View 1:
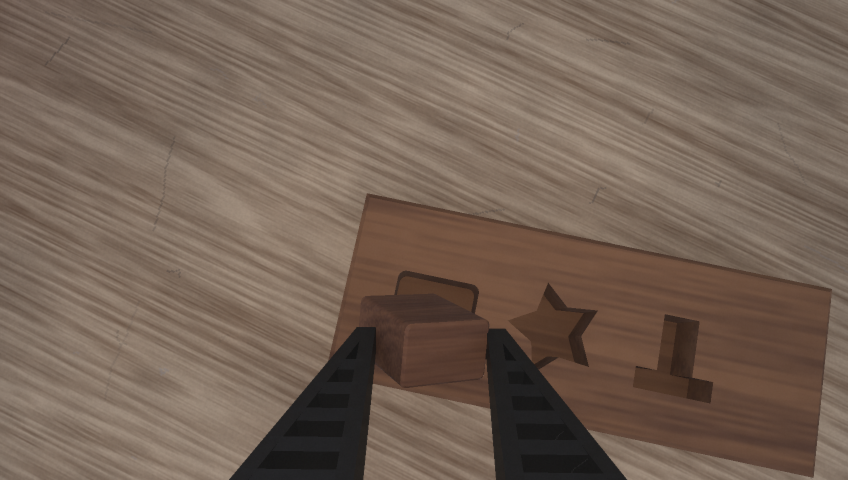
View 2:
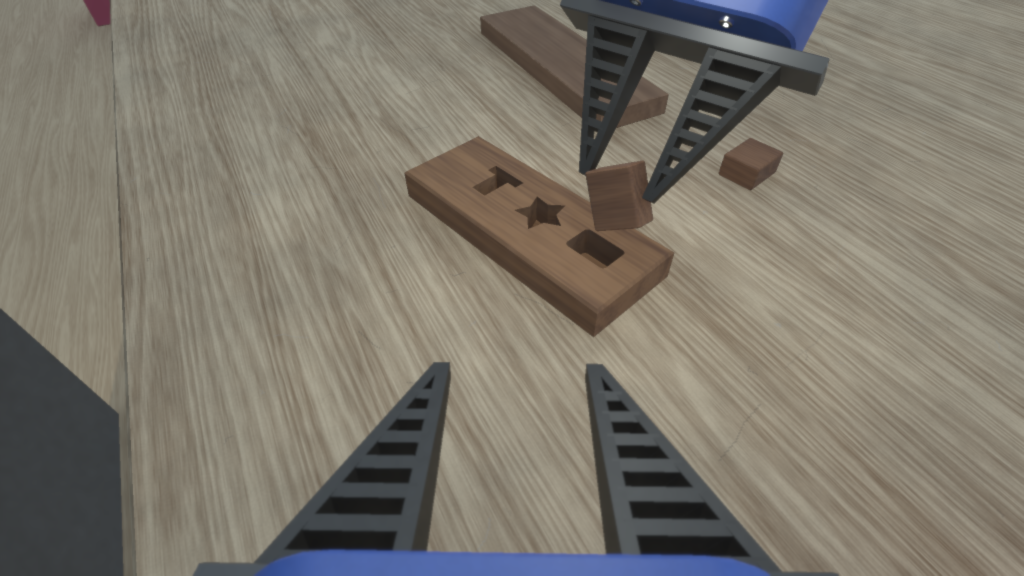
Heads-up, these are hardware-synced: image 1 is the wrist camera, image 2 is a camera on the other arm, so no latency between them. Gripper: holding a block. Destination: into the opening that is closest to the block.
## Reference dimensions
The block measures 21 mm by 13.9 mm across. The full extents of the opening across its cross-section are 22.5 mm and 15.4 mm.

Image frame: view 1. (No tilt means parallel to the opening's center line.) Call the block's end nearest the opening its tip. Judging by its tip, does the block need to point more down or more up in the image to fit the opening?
down
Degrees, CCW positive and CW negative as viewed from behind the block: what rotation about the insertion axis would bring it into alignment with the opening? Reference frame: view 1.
-11°
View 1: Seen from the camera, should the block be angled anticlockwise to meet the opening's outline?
No
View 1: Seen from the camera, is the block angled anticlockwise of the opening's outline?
Yes
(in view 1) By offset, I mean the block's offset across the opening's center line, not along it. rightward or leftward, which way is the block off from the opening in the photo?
leftward
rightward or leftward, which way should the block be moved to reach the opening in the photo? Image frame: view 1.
rightward
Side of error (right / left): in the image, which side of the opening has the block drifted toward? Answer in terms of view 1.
Left
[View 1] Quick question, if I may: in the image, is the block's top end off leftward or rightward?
It is off 28° rightward.
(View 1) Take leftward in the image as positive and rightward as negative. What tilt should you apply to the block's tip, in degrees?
-28°
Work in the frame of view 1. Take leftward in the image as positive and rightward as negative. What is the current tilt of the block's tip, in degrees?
28°
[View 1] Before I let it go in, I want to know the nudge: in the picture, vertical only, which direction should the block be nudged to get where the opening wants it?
Up
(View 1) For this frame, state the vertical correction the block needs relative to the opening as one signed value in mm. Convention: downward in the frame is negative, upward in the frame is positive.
+4.8 mm
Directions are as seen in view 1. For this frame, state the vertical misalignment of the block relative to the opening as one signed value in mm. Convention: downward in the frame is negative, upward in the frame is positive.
-4.8 mm
